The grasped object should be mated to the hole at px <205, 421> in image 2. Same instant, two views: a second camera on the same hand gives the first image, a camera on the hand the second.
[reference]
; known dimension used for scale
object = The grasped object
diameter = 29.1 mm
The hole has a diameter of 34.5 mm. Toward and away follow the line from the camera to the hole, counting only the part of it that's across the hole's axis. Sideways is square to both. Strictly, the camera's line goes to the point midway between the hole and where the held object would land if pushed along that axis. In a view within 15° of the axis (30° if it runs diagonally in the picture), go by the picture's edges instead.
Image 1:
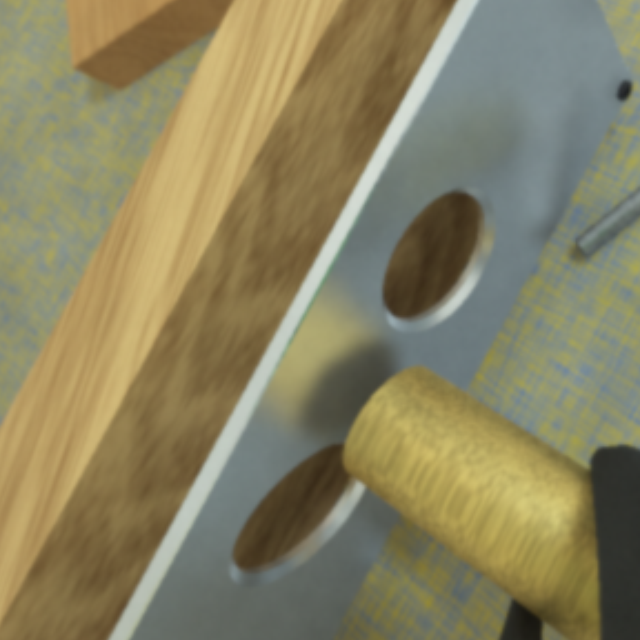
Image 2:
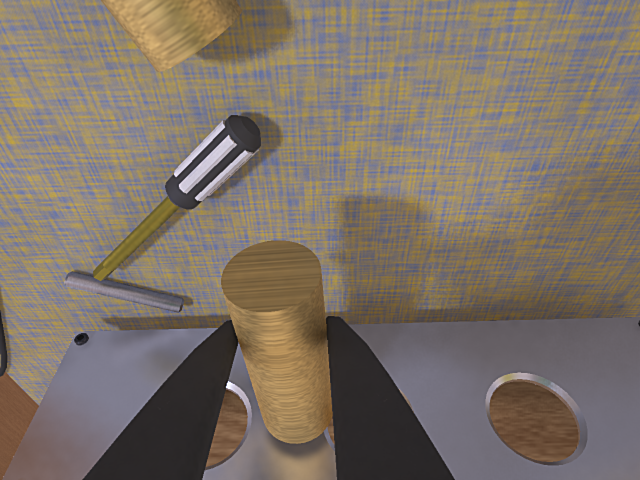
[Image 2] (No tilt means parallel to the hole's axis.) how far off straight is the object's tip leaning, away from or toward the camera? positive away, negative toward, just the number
-2°
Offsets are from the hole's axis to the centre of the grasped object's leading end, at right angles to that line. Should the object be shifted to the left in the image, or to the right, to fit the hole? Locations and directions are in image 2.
It should be shifted to the left.
